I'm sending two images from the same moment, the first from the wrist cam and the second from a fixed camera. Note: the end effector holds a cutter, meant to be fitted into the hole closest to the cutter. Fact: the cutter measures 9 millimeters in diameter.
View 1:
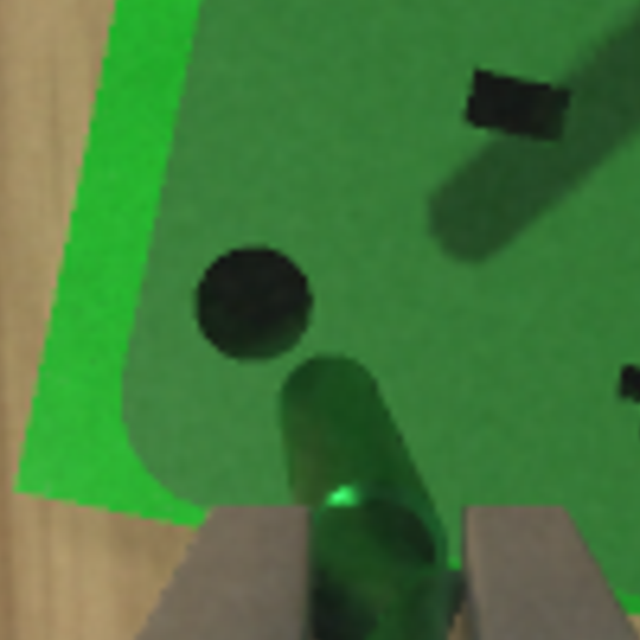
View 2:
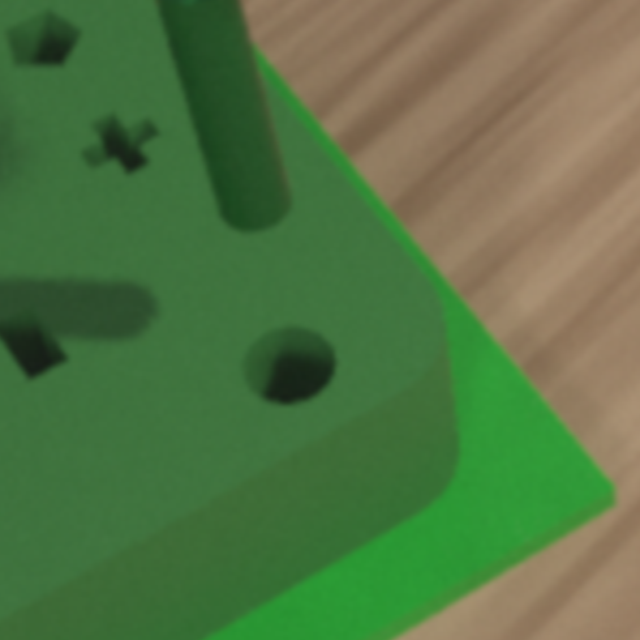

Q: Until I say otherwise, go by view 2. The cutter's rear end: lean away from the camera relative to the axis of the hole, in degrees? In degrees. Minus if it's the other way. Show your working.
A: Leading end at (256, 207)
30 mm back along its center line: (208, 36)
If it were straight, that would be at (220, 44)
The difference has a component of 9.4 px away from the camera
At about 6.94 px/mm, that's 9.4 / 6.94 = 1.4 mm
Its rear end leans asin(1.4 / 30) = 3° that way, so its leading end points toward the camera
Final answer: 3
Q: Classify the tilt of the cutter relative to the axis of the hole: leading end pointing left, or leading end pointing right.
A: Right
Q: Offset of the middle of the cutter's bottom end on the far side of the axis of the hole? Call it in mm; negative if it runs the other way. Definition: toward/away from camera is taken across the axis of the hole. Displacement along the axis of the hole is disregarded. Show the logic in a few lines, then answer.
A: Leading end at (256, 207), hole at (289, 365)
Gap along the axis ≈ 21.8 mm
Pushed straight in, it lands at (279, 309)
Its miss has a component of 56.9 px away from the camera
Scale that way ≈ 6.46 px/mm
Offset = 56.9 / 6.46 = 8.8 mm
Final answer: 8.8
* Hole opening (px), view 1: (253, 304)
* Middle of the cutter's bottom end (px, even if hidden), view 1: (328, 403)
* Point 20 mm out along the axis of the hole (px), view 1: (245, 343)
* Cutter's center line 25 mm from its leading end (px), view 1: (353, 484)
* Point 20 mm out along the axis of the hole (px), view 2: (269, 274)
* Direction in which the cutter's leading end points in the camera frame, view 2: [0.03, 0.53, 0.85]
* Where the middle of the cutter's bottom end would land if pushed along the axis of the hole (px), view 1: (325, 353)
